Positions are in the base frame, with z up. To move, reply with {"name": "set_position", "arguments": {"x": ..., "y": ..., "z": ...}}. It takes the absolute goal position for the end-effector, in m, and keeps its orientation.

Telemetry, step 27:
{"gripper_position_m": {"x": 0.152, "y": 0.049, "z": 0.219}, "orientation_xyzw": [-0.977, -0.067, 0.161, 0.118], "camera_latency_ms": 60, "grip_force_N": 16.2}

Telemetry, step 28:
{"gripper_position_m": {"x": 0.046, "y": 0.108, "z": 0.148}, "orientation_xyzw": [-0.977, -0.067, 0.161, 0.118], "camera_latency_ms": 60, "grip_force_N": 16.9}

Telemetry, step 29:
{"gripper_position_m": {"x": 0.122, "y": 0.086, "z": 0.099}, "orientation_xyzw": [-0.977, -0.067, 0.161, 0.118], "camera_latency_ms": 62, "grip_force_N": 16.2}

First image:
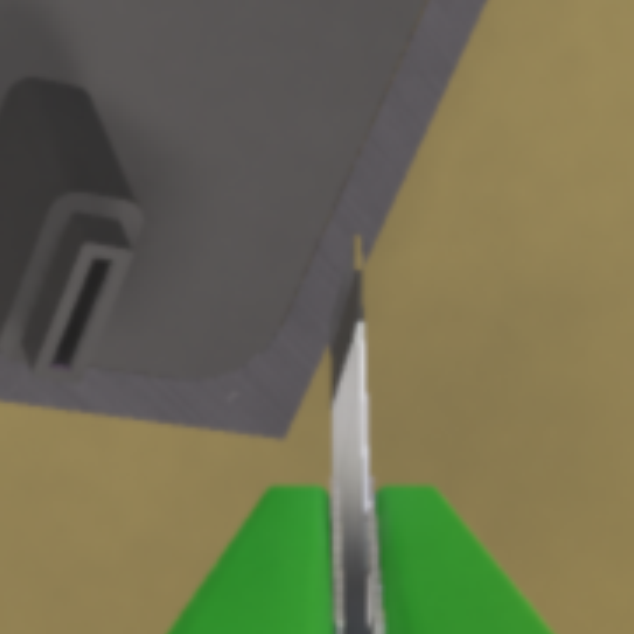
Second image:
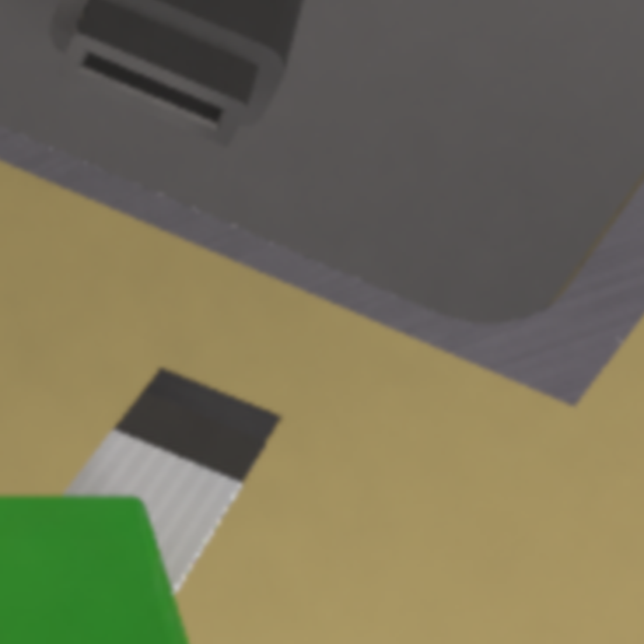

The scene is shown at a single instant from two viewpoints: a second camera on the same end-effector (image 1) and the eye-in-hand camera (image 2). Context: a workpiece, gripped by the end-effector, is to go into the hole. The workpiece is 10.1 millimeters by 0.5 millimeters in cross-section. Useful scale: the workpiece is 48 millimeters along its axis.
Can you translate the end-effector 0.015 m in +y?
{"name": "set_position", "arguments": {"x": 0.122, "y": 0.101, "z": 0.099}}

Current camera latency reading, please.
62 ms

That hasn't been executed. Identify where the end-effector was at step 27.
{"x": 0.152, "y": 0.049, "z": 0.219}
